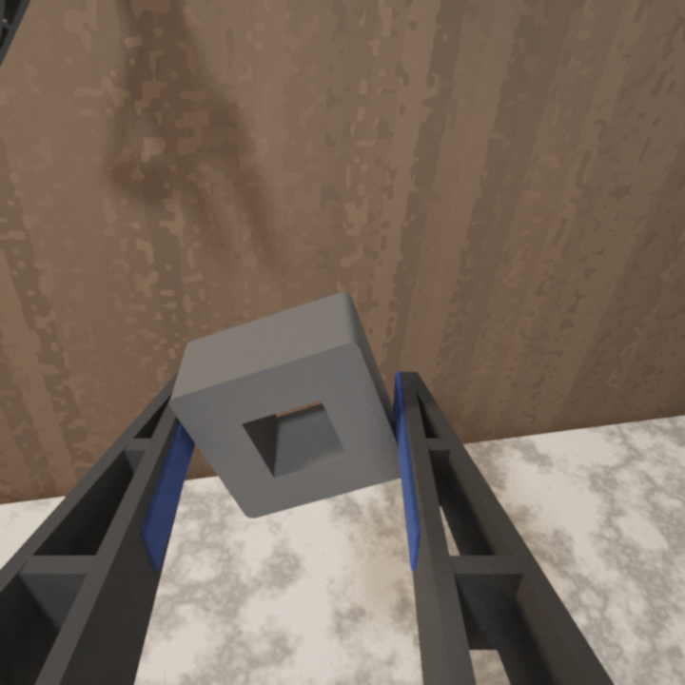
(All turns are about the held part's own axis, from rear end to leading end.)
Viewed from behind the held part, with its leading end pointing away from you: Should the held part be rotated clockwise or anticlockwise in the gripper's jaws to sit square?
clockwise

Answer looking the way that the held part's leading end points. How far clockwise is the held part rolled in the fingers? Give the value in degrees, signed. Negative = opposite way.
-19

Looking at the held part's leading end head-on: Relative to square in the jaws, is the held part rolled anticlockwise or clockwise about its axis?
clockwise
